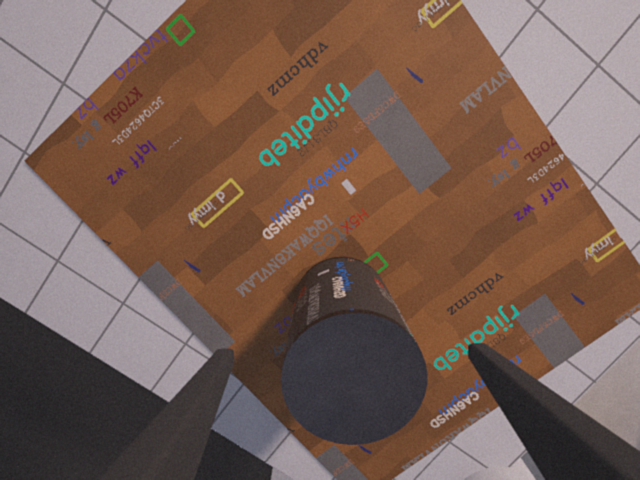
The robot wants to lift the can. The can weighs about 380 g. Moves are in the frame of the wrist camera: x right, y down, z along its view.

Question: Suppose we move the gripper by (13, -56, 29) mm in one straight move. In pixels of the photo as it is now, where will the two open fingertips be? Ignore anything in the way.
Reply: (278, 207) and (470, 203)

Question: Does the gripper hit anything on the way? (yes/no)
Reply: no

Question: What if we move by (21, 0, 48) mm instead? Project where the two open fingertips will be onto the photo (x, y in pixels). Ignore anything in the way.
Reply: (299, 324) and (469, 320)

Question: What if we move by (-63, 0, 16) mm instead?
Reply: (89, 342) and (297, 337)

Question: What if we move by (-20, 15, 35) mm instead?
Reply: (209, 364) and (393, 360)

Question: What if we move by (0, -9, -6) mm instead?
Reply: (230, 334) and (474, 328)

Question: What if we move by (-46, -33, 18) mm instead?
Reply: (134, 262) and (339, 258)

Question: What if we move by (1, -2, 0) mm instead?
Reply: (236, 349) and (469, 344)

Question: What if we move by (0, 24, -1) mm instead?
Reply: (233, 423) and (469, 418)
